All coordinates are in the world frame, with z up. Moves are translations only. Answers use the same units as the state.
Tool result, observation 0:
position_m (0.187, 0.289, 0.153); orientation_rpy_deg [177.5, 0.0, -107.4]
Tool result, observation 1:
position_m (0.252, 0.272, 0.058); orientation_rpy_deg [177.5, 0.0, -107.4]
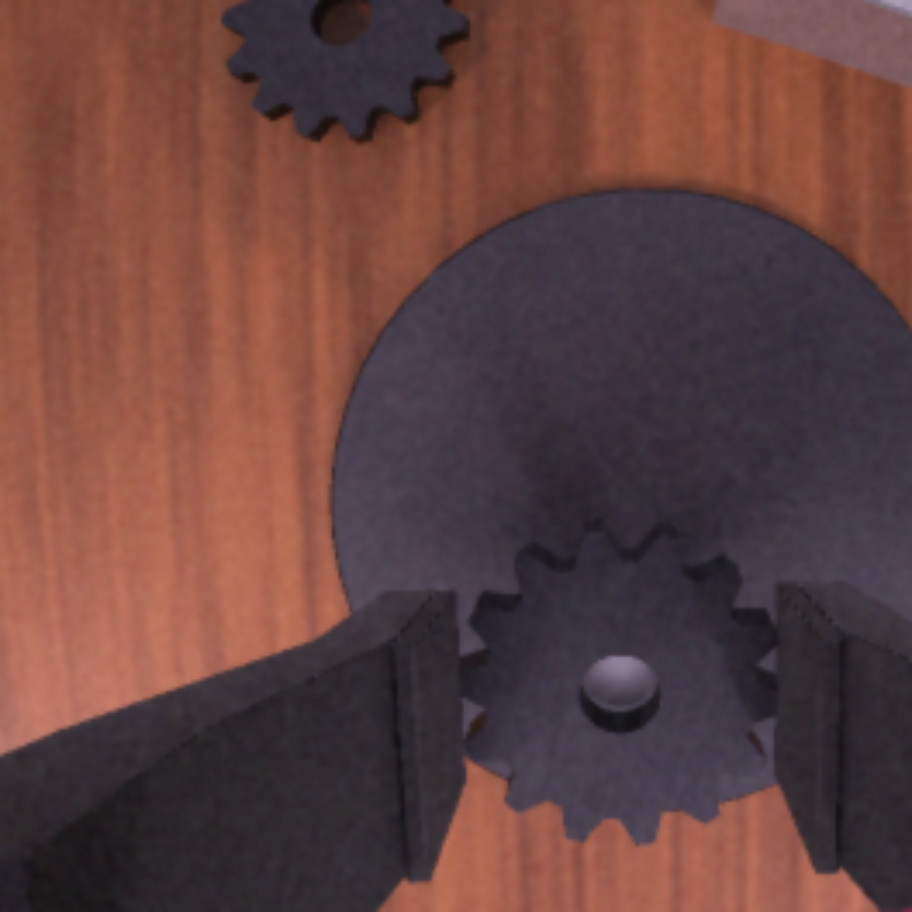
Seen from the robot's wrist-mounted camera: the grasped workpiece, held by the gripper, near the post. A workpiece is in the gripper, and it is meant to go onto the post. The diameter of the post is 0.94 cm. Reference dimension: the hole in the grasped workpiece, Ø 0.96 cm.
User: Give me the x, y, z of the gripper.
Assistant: (0.252, 0.272, 0.058)
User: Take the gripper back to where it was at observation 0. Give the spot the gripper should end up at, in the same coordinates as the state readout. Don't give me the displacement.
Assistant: (0.187, 0.289, 0.153)
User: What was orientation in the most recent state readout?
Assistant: [177.5, 0.0, -107.4]
